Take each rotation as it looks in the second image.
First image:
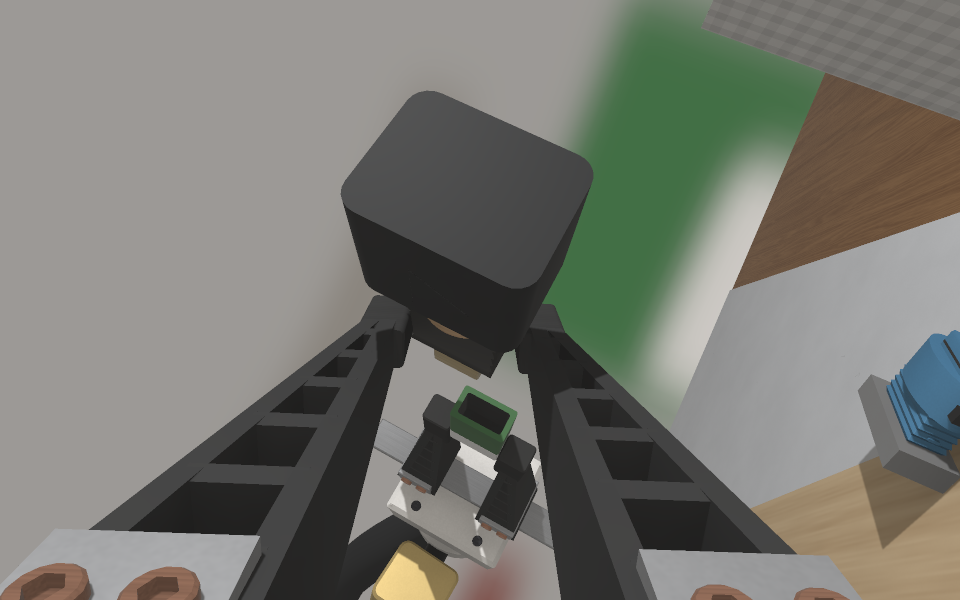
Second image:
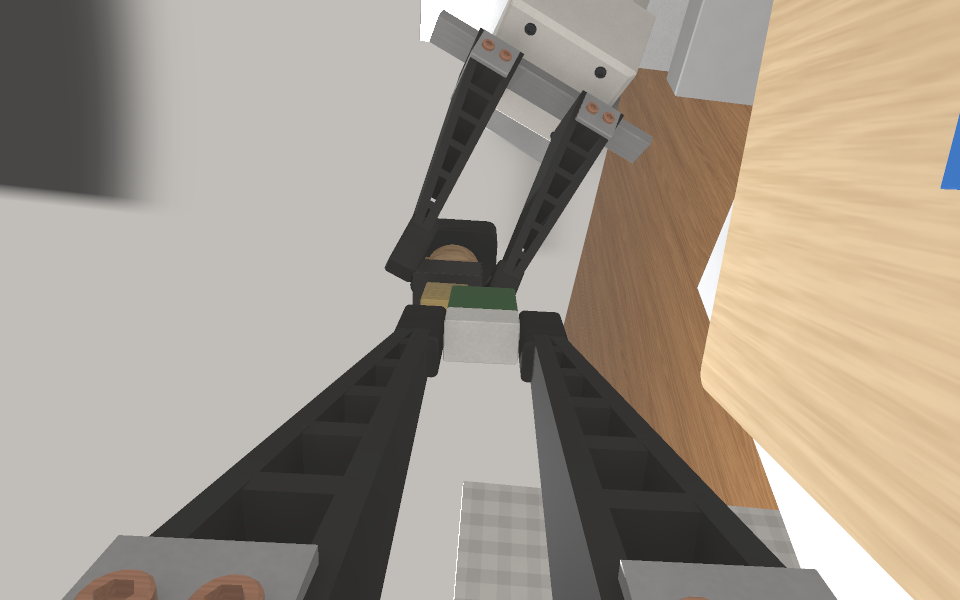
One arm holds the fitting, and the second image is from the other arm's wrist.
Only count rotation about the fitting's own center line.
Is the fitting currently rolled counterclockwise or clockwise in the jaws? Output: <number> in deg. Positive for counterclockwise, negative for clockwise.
26

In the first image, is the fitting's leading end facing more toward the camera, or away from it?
Away

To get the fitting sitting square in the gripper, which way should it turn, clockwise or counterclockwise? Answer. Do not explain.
Clockwise
